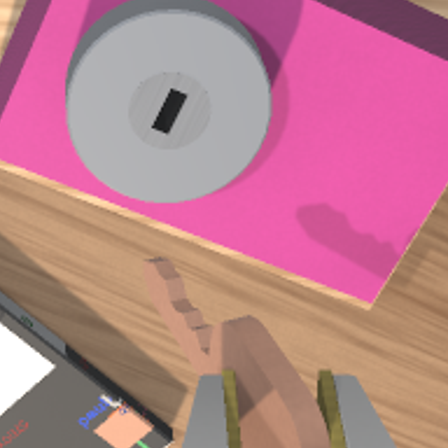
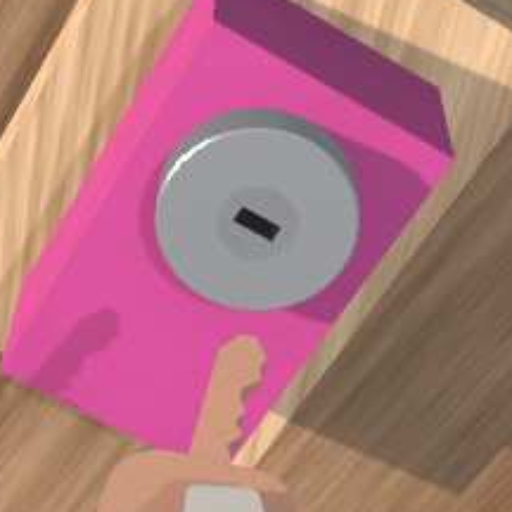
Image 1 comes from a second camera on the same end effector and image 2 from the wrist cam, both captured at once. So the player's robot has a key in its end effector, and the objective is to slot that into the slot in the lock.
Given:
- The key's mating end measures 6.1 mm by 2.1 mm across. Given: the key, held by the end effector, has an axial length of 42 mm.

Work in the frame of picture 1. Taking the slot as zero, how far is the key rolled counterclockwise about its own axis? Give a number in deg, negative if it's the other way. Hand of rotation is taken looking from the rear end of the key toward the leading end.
+25
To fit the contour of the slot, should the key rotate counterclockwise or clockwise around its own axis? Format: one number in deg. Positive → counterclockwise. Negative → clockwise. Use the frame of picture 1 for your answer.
-25
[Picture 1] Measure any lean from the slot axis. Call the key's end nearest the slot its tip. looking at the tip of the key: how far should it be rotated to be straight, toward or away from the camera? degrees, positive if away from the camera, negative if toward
+13°
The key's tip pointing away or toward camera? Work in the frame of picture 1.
toward
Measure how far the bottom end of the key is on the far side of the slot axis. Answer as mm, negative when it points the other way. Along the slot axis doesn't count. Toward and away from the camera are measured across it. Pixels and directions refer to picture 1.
+0.6
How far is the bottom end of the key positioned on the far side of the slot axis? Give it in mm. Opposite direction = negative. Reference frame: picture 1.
+0.6
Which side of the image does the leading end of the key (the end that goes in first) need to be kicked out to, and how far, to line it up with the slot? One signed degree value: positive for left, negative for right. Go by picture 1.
-17°
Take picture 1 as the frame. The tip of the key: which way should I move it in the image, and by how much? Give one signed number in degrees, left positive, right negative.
-17°
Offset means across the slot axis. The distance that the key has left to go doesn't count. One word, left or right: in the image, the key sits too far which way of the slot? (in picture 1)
left
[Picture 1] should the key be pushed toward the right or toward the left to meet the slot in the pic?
toward the right
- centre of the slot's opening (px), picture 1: [169, 111]
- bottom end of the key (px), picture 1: [151, 264]
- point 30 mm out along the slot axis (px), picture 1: [187, 205]
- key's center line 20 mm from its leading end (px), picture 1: [219, 371]
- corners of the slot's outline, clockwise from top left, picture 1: [171, 87], [188, 95], [168, 134], [151, 127]
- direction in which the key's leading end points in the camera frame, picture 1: [-0.39, -0.64, 0.66]
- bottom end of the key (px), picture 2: [248, 340]
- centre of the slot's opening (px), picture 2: [257, 224]
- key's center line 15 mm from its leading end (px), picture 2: [221, 434]
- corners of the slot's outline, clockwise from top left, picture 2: [242, 206], [281, 227], [271, 241], [232, 220]
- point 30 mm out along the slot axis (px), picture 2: [255, 327]
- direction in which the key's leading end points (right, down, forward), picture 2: [0.23, -0.77, 0.59]
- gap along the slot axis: 42.6 mm
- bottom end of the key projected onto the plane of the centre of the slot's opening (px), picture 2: [251, 189]
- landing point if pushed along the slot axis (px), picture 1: [132, 121]
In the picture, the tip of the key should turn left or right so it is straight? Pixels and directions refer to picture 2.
left
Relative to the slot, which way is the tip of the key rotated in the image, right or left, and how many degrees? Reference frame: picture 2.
Right, 11 degrees
